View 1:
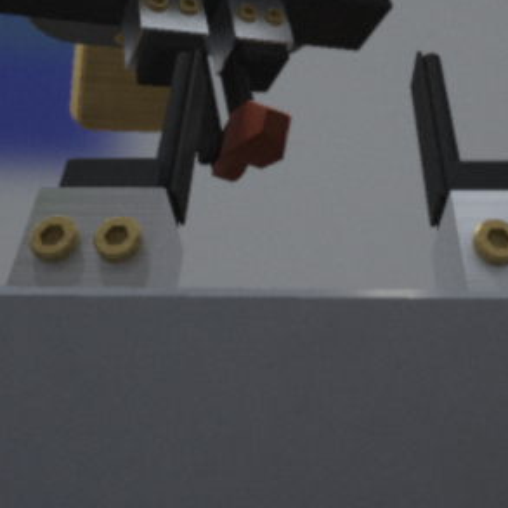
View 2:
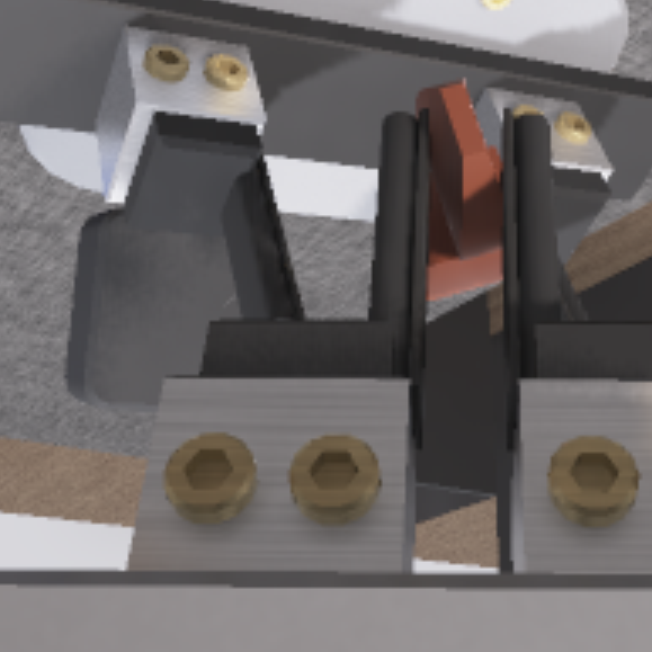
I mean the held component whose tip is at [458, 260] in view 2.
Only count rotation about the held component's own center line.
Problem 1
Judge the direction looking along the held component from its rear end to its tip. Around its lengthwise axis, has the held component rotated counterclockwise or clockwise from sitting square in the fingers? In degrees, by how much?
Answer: 17 degrees counterclockwise
